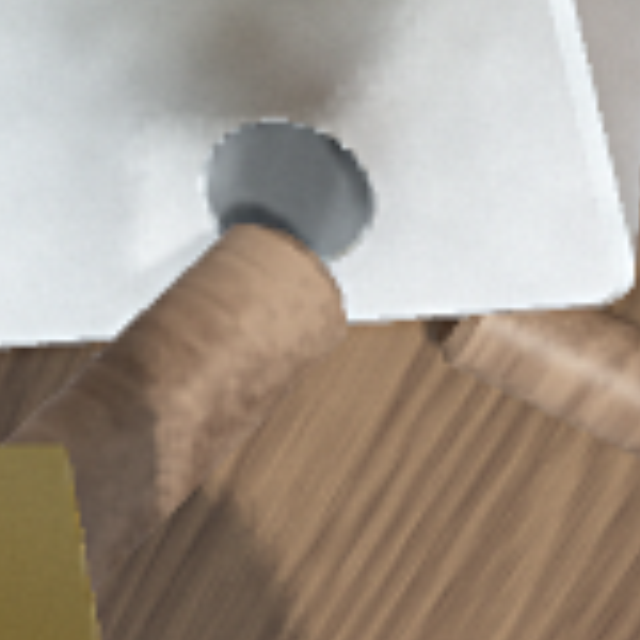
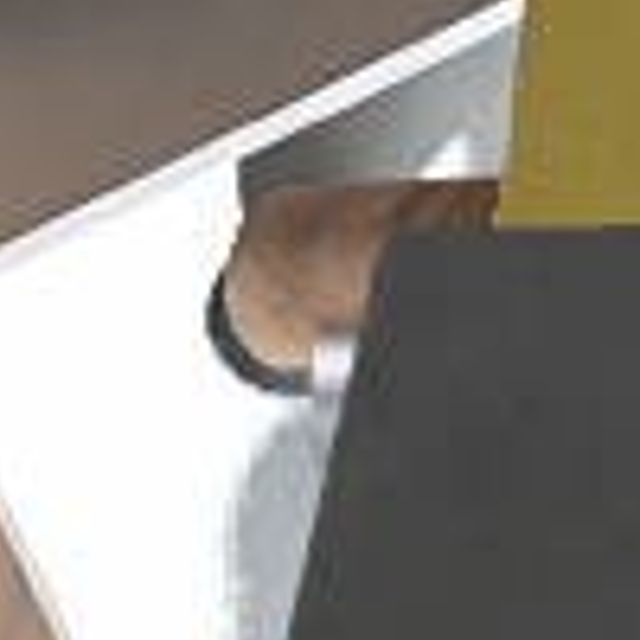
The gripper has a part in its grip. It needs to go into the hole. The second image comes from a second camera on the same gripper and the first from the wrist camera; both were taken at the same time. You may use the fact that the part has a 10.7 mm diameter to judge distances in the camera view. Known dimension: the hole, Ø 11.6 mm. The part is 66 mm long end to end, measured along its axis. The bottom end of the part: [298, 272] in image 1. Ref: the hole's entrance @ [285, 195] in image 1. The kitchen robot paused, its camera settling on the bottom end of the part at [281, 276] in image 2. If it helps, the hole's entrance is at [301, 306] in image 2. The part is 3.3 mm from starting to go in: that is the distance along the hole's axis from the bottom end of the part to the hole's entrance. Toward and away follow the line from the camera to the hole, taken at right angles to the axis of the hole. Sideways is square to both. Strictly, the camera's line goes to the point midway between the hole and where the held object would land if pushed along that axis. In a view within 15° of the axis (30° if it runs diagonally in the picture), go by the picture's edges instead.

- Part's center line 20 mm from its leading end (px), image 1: [98, 466]
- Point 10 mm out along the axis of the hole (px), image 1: [258, 281]
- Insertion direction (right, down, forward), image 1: [0.32, -0.49, 0.81]
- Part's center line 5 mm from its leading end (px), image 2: [332, 275]
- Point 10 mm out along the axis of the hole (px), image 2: [333, 380]
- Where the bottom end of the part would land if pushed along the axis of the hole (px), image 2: [271, 254]
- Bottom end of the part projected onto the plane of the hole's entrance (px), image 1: [306, 244]
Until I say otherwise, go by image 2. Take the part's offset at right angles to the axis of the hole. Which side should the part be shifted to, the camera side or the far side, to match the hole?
The far side, 4 mm.
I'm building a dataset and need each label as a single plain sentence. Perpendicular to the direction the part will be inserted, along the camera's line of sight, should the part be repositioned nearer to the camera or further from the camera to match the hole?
It should be repositioned further from the camera.
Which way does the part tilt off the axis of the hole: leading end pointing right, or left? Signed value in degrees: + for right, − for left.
-33.8
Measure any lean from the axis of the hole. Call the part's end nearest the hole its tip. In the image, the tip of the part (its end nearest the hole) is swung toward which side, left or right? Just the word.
left
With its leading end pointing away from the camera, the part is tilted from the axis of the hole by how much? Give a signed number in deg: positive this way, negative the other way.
+8.4
